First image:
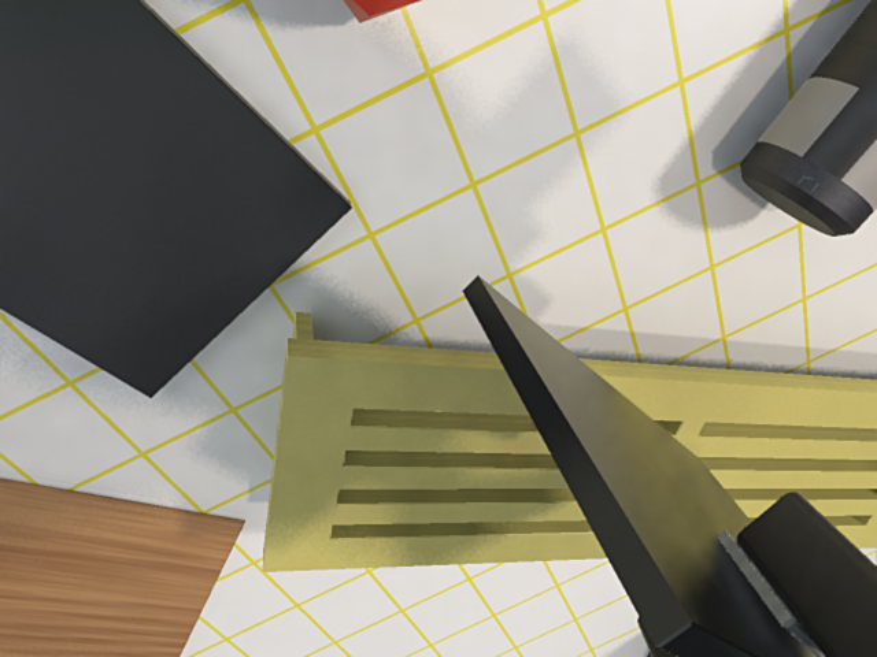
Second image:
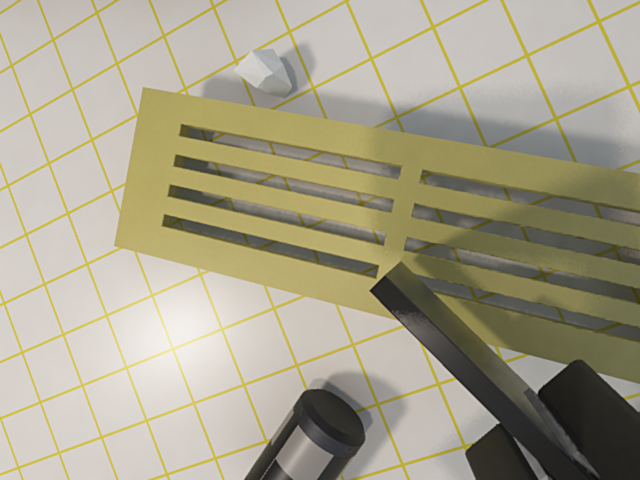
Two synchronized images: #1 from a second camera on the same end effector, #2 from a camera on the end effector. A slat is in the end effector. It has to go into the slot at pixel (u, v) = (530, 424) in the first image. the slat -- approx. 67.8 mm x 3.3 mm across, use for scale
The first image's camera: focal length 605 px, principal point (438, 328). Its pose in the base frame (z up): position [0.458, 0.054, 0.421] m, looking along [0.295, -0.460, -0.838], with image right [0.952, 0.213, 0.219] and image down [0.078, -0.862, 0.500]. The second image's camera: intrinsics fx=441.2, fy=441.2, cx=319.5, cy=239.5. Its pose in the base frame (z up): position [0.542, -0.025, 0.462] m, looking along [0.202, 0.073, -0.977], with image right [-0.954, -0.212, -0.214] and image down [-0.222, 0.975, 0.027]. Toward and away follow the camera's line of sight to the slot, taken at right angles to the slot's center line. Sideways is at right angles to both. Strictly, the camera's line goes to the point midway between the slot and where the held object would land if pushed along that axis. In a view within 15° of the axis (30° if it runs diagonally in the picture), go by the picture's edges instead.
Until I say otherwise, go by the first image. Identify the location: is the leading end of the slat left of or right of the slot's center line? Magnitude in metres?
0.0141 m right
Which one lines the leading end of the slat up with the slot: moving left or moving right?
Left
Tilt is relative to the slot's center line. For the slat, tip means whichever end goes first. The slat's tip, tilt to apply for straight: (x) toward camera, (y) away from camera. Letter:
y
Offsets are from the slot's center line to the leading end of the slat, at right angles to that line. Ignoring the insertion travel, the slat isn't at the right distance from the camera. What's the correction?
Move it farther from the camera.
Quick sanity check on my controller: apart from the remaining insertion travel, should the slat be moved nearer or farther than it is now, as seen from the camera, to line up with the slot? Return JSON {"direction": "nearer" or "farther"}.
{"direction": "farther"}
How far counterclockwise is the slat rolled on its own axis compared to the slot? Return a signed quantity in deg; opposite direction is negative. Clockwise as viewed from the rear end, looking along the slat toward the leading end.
-32
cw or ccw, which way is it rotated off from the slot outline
cw
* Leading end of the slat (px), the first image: (599, 387)
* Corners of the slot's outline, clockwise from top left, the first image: (354, 409), (682, 421), (675, 436), (351, 426)
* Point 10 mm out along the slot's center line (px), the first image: (549, 459)
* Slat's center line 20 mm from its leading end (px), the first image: (660, 471)
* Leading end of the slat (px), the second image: (494, 361)
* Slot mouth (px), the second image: (526, 308)
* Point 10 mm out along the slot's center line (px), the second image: (536, 315)
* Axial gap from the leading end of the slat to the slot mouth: 0.0074 m
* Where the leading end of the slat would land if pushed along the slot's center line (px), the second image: (489, 353)
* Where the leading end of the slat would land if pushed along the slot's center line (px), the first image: (582, 364)
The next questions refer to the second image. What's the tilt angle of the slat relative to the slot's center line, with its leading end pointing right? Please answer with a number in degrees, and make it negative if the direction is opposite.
1
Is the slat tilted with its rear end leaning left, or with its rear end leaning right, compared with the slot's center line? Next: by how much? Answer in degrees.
1 degree left
